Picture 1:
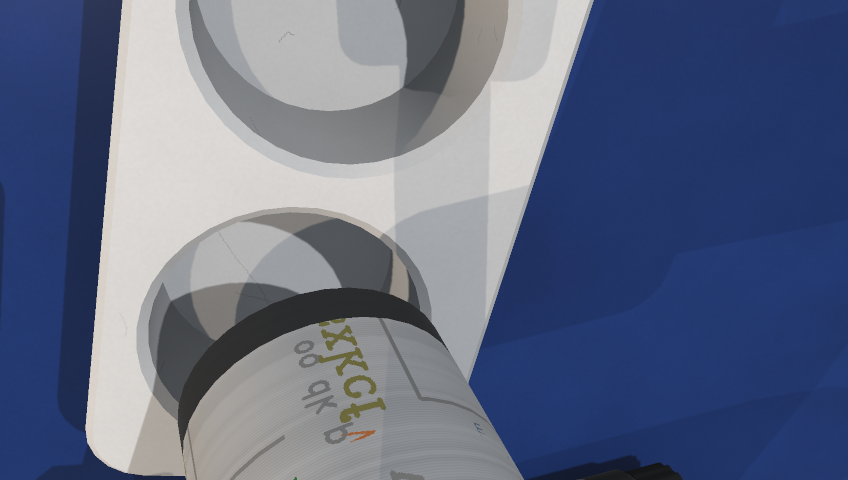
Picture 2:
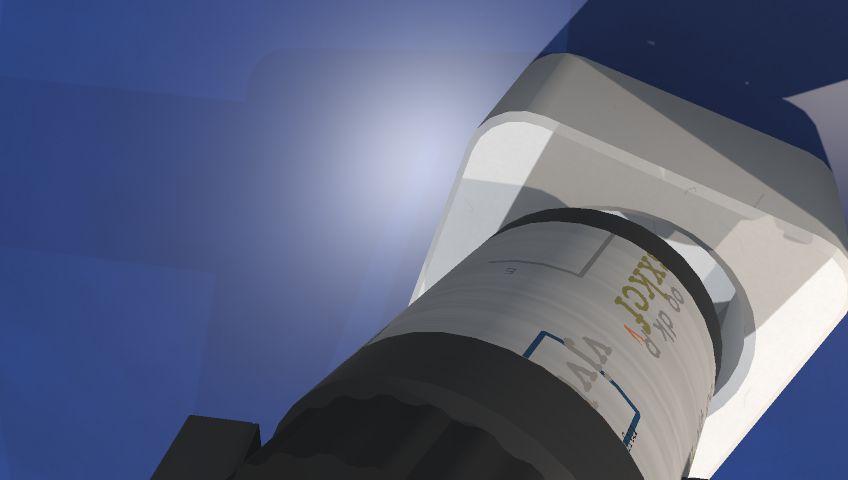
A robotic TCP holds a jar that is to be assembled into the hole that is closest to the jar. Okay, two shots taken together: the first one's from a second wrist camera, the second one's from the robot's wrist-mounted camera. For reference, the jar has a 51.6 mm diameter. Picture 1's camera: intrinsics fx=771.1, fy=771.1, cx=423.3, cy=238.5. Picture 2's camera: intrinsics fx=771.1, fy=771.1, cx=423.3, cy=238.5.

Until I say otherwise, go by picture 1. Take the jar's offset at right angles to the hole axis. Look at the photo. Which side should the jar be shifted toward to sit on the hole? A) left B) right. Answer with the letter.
A

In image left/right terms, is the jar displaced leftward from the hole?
No

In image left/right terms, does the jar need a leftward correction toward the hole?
Yes

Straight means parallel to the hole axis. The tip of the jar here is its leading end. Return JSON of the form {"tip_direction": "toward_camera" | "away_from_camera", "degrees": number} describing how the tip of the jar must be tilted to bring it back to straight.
{"tip_direction": "away_from_camera", "degrees": 8}

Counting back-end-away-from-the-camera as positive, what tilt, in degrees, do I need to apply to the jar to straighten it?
-8 degrees

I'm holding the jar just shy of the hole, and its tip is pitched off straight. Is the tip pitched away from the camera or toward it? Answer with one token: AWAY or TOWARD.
TOWARD

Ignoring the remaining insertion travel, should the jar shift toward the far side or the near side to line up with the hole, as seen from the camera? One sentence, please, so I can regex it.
It should shift toward the near side.

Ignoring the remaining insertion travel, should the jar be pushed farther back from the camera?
No.

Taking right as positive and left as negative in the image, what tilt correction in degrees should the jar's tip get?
7°

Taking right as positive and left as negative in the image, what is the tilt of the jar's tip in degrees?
-7°
